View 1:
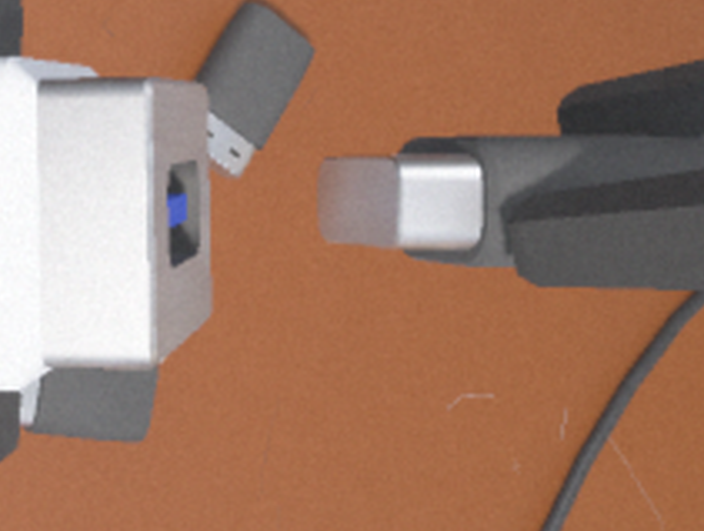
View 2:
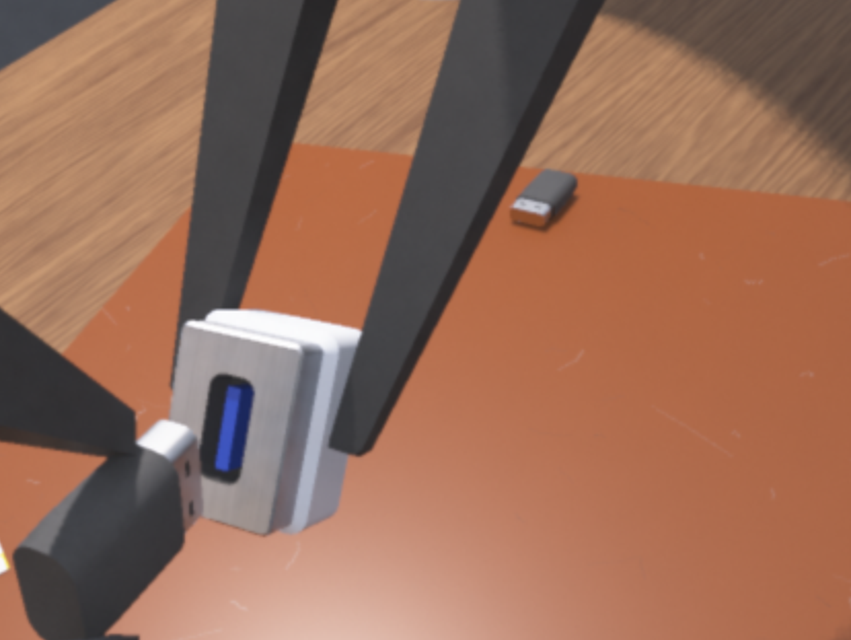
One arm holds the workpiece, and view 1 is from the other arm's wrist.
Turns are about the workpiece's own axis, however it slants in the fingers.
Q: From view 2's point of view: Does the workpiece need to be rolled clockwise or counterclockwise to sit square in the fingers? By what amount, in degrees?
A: 24° counterclockwise
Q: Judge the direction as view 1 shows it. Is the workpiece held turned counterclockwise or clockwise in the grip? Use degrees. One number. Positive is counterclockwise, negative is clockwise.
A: 24
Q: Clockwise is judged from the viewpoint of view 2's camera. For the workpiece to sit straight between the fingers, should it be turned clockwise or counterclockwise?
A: counterclockwise
